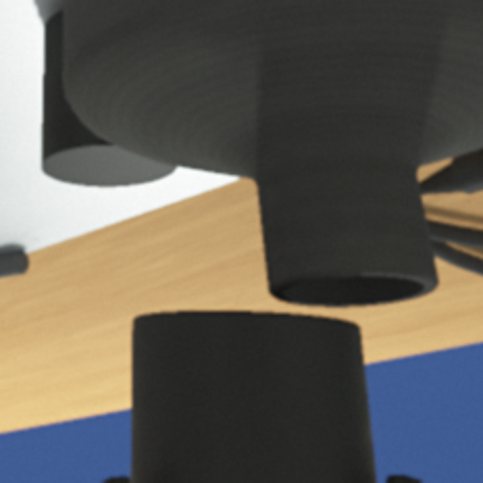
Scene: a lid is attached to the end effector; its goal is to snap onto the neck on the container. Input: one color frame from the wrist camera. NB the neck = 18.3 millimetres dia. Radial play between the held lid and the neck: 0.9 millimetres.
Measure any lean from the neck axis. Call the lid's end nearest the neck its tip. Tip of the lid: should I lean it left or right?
Left.
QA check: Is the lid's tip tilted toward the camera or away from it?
The tip is tilted 4° toward the camera.
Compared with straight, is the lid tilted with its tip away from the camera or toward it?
It's tilted with its tip toward the camera.
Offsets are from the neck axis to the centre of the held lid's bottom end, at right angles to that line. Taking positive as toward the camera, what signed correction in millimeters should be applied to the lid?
-2.7 mm
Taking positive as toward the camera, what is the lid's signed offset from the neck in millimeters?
+2.7 mm
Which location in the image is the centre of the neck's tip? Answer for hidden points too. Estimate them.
[353, 291]
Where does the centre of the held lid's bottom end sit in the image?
[244, 322]
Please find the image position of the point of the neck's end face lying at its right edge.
[440, 287]
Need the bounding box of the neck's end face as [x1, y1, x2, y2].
[268, 272, 439, 308]
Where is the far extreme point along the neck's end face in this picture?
[352, 308]
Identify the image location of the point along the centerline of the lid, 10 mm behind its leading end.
[250, 437]
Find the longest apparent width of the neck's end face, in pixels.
171
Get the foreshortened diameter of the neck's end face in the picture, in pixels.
35
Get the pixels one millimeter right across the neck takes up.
9.4
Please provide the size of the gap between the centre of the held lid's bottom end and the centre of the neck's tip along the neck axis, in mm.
3.0
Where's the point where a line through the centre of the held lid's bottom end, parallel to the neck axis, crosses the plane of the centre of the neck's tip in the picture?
[241, 291]
